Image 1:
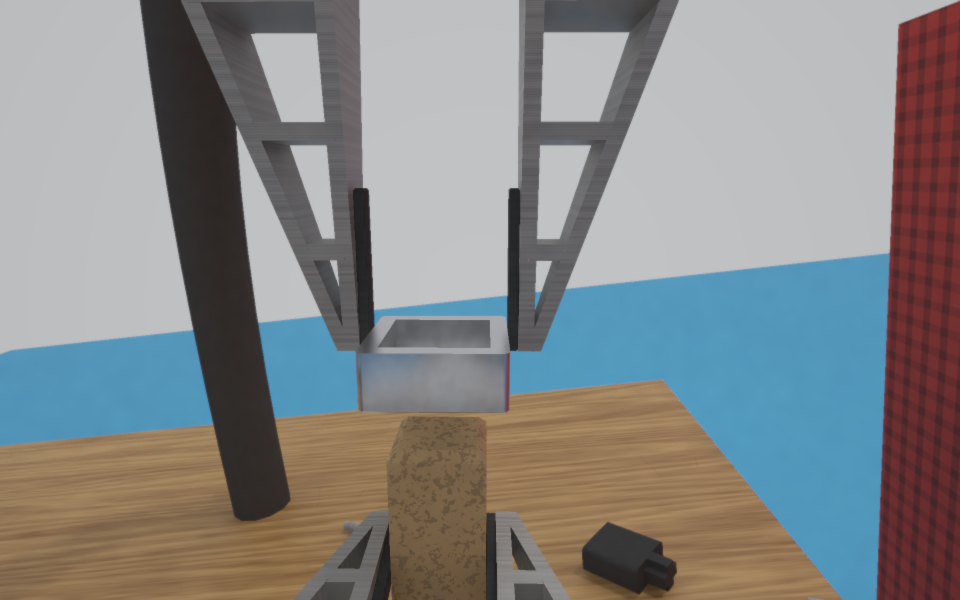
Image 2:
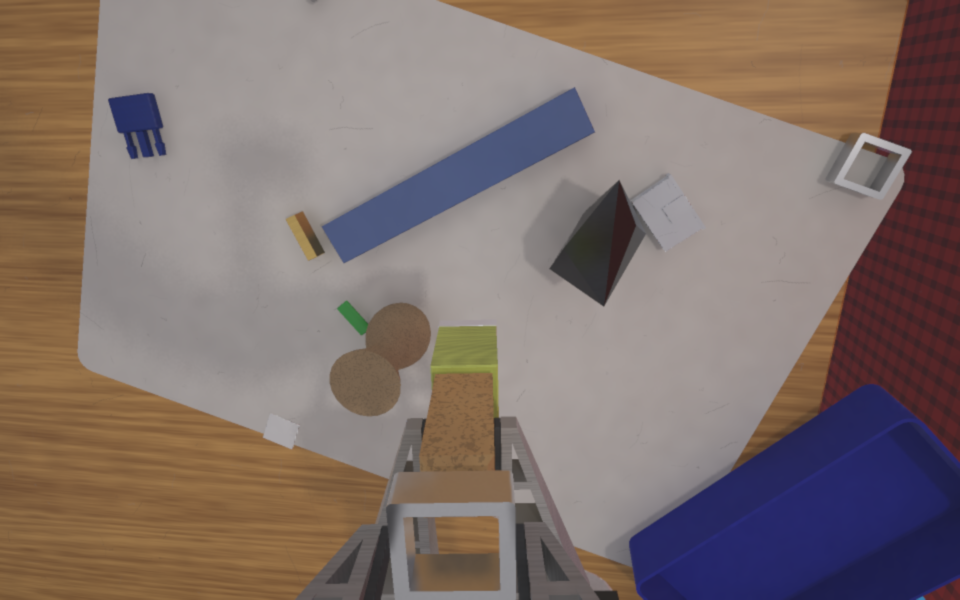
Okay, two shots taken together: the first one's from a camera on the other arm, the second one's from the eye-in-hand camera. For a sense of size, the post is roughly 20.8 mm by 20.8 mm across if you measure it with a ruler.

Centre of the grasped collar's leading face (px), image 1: (439, 385)
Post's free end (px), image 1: (440, 432)
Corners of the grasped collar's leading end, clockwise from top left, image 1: (384, 363), (505, 363), (509, 413), (356, 413)
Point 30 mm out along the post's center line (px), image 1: (438, 302)
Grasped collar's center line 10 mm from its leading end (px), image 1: (438, 342)
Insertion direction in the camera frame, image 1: [0.00, 0.98, 0.21]
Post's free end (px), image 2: (457, 491)
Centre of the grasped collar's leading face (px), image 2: (455, 519)
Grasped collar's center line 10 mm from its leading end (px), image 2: (453, 548)
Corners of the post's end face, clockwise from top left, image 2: (426, 466), (487, 465), (488, 515), (429, 516)
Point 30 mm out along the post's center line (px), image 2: (451, 577)
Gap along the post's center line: 11.2 mm
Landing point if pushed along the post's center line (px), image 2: (457, 491)
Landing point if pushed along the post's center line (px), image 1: (440, 432)

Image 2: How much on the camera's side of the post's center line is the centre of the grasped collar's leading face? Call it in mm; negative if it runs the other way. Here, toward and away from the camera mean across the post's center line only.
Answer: 0.0

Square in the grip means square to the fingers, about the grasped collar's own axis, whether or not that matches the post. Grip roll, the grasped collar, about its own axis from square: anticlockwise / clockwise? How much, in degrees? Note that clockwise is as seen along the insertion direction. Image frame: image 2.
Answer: 0°

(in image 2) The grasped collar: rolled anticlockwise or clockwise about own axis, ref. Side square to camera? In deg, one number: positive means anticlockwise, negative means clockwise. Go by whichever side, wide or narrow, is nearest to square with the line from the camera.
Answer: 6

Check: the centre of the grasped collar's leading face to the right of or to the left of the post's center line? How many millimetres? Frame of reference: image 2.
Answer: 0.0 mm

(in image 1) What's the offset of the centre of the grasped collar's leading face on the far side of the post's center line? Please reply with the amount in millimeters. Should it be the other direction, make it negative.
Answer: 0.0
